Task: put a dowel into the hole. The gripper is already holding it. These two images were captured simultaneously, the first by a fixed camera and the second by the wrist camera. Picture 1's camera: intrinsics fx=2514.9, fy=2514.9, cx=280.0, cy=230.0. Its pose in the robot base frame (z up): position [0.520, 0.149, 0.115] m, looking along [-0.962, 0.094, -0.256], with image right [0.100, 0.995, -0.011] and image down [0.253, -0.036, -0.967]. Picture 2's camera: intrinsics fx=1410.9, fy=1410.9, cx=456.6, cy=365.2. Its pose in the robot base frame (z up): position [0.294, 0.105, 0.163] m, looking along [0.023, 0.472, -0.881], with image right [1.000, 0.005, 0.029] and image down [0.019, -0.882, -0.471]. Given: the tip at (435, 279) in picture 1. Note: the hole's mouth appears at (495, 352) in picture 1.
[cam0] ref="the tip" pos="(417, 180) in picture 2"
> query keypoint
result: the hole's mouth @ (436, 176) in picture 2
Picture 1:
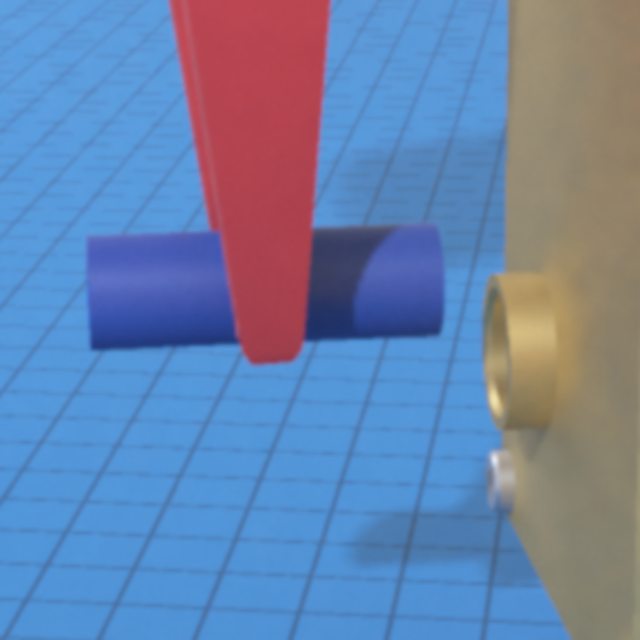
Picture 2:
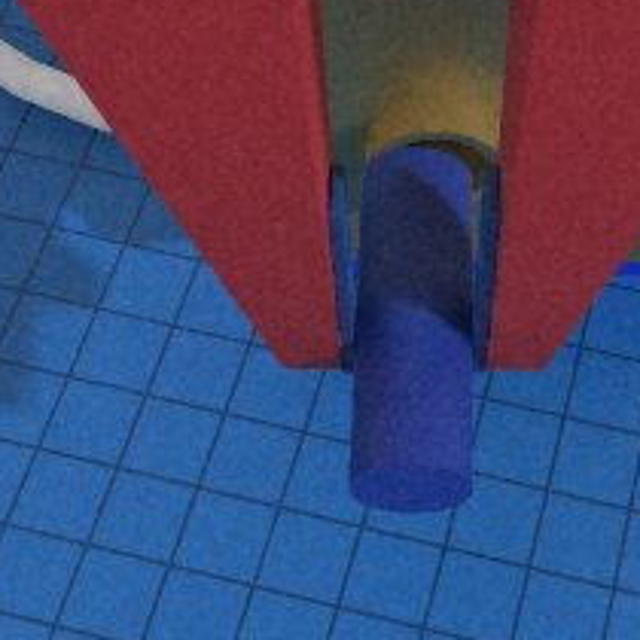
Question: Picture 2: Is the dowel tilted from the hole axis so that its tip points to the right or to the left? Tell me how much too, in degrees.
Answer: 0°
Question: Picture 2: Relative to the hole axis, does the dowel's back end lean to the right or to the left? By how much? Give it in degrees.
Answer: 0°
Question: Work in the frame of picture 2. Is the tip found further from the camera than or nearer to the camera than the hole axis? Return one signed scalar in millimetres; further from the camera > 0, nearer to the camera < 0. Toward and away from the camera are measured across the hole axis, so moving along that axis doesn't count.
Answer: -6.8
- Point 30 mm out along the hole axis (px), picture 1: (181, 364)
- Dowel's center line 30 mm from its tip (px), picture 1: (119, 291)
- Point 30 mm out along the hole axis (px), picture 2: (432, 435)
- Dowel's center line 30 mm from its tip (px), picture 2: (411, 459)
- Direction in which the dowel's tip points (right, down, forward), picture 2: [0.00, -0.88, 0.47]
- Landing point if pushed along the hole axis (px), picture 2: (418, 135)
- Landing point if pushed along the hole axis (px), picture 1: (492, 277)
